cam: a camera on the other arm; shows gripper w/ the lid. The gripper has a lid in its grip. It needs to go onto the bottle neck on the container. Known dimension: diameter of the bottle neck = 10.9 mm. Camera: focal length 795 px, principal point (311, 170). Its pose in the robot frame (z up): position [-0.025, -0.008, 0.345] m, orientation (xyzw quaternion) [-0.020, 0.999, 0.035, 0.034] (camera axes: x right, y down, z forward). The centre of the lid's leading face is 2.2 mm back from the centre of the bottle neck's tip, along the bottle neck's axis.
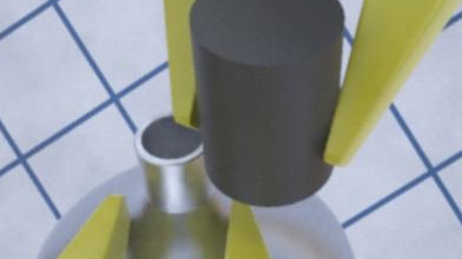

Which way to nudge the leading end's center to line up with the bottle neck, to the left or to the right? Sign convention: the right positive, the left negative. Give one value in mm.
-12.9
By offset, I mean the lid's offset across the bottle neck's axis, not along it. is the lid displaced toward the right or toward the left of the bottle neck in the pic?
toward the right
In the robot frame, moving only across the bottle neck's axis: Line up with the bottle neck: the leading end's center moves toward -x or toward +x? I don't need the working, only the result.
+x
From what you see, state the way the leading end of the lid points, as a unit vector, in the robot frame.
[0.05, 0.73, -0.68]
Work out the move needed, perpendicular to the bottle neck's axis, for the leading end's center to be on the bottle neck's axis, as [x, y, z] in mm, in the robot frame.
[14.4, -3.9, -3.3]
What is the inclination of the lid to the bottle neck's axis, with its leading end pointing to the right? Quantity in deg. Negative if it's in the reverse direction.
-1
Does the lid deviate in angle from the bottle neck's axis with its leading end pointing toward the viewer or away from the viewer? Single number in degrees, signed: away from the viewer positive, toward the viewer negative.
0
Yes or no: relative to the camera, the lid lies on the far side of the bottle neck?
No
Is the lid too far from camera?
No
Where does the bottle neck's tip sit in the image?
(172, 136)
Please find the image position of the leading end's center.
(269, 158)
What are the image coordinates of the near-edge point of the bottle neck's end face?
(173, 164)
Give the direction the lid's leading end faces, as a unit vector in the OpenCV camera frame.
[-0.03, 0.68, 0.74]
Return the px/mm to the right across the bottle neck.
7.2
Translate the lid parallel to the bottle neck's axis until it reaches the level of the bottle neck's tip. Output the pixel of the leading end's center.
(270, 169)
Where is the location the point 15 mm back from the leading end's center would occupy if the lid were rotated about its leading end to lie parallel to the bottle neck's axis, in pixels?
(267, 73)
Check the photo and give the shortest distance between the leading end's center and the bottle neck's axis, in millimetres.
15.2
